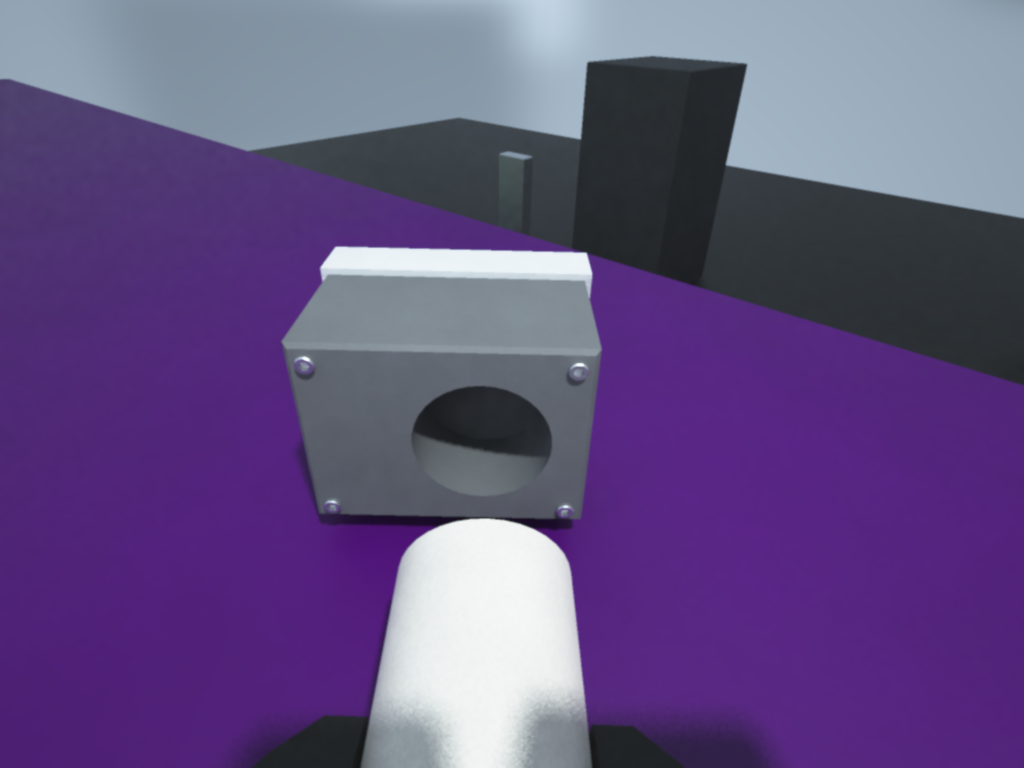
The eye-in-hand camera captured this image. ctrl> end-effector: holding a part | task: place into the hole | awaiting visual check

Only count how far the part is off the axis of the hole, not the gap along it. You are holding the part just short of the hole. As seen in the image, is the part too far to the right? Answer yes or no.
Yes
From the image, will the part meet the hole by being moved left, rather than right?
Yes
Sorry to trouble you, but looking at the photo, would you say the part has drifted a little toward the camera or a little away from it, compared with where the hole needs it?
away
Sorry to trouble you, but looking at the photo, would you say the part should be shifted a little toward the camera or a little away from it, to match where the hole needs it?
toward
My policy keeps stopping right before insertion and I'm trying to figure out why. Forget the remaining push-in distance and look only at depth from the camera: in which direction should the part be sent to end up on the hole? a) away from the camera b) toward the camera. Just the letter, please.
b
